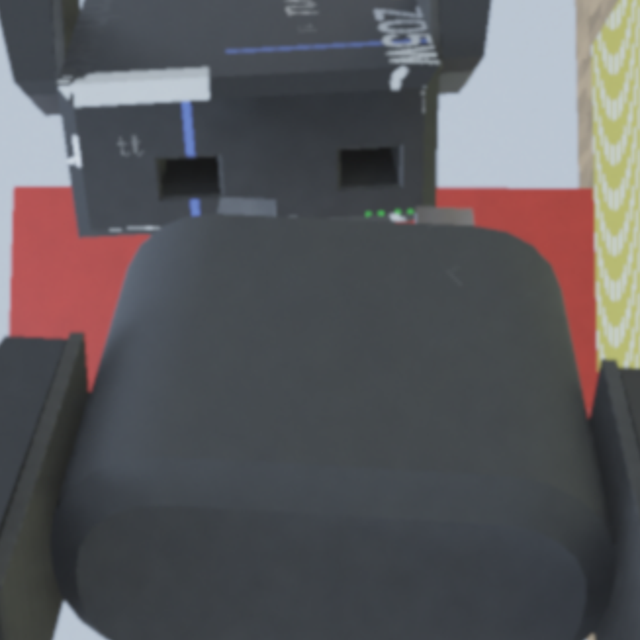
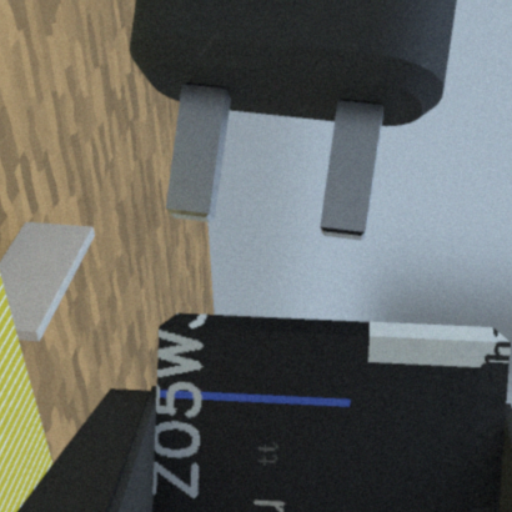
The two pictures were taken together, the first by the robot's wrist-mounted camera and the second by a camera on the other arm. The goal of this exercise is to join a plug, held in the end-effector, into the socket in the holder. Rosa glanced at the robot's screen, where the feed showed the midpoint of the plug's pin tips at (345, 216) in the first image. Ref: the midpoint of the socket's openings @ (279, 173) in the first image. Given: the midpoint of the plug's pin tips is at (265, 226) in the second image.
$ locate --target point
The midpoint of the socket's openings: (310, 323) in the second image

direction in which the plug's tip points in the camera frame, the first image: [0.07, -0.60, 0.80]
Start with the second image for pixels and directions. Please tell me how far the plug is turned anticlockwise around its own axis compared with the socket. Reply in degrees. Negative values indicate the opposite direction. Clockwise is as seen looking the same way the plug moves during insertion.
-4
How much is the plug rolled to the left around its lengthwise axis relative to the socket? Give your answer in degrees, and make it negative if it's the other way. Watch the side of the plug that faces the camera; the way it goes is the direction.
4
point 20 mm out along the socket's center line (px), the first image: (284, 247)
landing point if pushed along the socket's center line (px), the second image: (261, 321)
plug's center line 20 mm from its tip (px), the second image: (285, 84)
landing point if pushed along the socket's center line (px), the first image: (337, 169)
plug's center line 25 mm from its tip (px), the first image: (339, 337)
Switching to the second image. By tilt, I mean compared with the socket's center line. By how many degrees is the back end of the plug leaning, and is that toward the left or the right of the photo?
5°, toward the right.
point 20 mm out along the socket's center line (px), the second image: (317, 180)
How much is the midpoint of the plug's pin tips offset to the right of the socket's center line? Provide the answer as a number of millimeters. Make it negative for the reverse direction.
-7
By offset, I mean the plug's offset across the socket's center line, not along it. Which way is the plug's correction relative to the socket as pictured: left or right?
Right
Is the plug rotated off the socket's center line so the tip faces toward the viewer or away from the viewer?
toward
